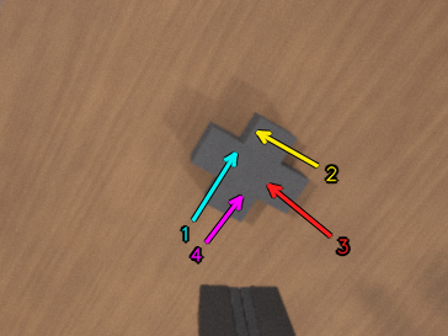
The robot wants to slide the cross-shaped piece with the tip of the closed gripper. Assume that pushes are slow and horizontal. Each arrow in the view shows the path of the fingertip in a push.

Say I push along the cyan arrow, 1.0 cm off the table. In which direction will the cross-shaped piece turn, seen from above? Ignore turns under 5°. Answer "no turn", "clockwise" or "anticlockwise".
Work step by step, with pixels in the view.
The push goes from [193, 219] to [235, 154].
In the view, it goes mostly up.
The center of mass is at [248, 167].
The push's line passes left of the center of mass.
Pushing up, left of the center of mass, turns it clockwise.
Answer: clockwise
